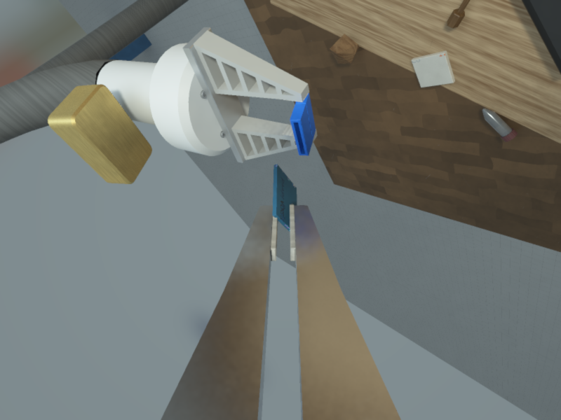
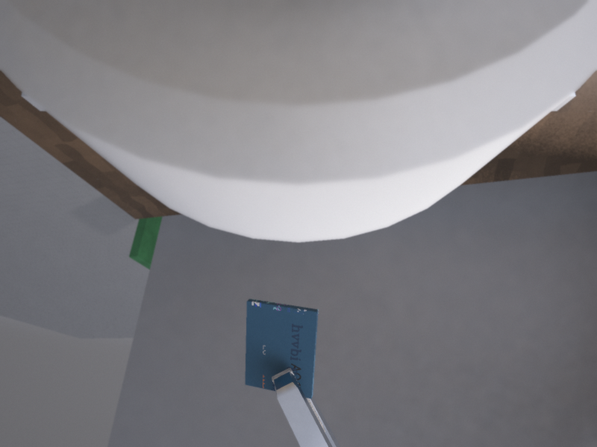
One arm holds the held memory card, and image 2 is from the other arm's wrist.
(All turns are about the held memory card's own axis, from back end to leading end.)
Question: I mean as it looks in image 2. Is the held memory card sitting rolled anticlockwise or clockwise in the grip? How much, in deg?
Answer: 26.4 deg clockwise
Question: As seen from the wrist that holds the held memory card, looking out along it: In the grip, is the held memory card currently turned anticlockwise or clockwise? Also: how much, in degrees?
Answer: 26.4 deg anticlockwise
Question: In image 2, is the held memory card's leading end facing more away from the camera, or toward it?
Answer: Toward
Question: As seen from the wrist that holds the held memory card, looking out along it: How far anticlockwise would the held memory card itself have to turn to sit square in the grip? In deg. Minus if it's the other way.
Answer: -26.4
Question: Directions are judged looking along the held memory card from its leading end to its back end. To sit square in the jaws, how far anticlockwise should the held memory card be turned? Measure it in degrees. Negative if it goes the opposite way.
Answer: +26.4
